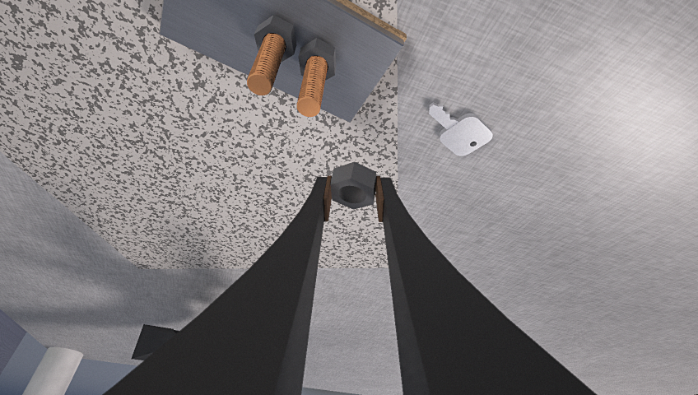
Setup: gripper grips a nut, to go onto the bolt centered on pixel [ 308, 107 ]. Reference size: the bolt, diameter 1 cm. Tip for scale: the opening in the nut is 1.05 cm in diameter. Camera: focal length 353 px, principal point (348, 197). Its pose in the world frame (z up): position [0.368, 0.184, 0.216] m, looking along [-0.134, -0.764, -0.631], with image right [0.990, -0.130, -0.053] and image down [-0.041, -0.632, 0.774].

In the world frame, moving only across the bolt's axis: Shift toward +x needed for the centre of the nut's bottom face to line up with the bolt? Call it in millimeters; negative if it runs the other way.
-18

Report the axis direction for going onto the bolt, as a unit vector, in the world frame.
[0.00, 0.00, -1.00]

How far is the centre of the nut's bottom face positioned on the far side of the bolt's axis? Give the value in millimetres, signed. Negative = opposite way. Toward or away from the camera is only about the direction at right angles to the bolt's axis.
10

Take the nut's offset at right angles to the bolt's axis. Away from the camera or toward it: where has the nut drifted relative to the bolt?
Away from it

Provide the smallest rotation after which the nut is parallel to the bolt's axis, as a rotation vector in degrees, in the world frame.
[-1, 6, 0]

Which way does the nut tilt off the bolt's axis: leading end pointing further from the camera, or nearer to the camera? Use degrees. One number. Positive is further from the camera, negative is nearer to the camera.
-2

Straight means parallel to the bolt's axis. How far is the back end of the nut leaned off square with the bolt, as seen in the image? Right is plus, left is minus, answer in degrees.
-6°

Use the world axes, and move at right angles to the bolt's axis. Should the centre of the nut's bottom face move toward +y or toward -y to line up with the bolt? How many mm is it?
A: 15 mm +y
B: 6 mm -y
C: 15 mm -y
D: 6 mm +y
A

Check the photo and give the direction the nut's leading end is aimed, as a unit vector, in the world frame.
[0.11, 0.02, -0.99]

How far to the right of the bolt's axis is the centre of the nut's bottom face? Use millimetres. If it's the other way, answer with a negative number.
22

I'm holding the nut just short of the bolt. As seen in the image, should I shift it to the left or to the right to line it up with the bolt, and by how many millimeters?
To the left, 22 mm

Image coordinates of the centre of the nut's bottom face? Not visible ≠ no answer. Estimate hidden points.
(355, 177)

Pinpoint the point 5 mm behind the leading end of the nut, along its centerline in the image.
(353, 187)

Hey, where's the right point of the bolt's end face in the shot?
(320, 109)

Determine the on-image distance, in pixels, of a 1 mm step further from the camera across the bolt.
2.0

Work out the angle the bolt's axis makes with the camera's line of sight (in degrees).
38°

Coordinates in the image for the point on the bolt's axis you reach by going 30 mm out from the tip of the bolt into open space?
(297, 160)

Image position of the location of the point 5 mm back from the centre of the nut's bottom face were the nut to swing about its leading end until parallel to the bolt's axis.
(355, 187)

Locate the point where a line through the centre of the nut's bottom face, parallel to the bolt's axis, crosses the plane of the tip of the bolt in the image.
(358, 133)
